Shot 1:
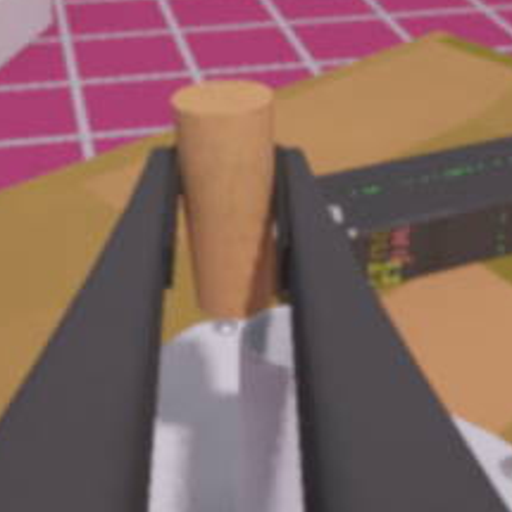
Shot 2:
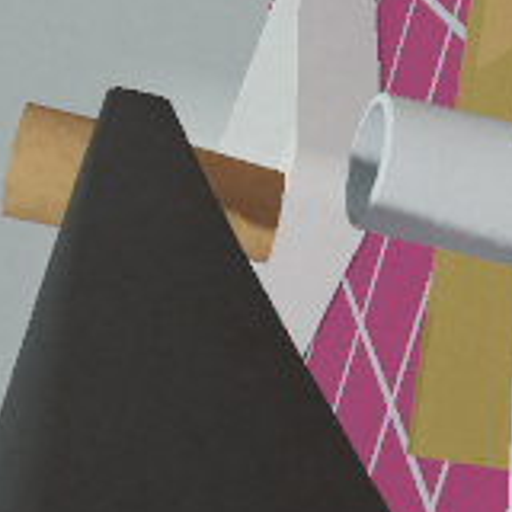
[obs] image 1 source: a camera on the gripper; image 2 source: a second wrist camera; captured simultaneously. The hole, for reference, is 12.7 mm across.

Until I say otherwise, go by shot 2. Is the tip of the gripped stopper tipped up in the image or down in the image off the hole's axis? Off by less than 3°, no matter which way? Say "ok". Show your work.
Tip at [275, 217]
20 mm back along its center line: [97, 177]
If it were straight, that would be at [97, 175]
The difference has a component of 2.1 px down in the image
At about 9.14 px/mm, that's 2.1 / 9.14 = 0.2 mm
Its rear end leans asin(0.2 / 20) = 1° that way, so its tip points up in the image
Answer: ok
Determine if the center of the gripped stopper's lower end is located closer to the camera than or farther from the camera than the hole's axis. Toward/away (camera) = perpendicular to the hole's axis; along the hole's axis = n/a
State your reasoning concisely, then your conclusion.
Shot 2: tip at [275, 217], hole at [365, 159]
Shot 1: tip at [234, 300], hole at [292, 337]
Let g be the gap along the axis, d the offset away from shot 2's camera, and s the offset downward in shot 2
s ≈ 8.5 mm
In shot 2 it looks 8.1 mm out along the axis: 0.97 g + 0.24 d - 0.01 s = 8.1
In shot 1 it looks -8.0 mm across the axis (right is positive): -0.55 d - 0.83 s = -8.0
Solving: g = 8.0 mm, d = 1.7 mm
Answer: Farther
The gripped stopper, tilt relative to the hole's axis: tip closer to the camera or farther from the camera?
Closer
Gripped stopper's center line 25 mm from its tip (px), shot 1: [224, 128]
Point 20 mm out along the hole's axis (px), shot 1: [296, 212]
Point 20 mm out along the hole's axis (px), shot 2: [187, 117]
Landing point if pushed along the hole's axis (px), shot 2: [345, 234]
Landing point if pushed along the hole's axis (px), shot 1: [234, 349]
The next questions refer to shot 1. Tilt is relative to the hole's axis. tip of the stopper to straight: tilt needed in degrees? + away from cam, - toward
+4°
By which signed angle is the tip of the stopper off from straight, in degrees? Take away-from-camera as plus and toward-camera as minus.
-4°
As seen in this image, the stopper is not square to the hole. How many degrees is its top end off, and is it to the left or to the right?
3 degrees, to the left
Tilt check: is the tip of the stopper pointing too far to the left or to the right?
right
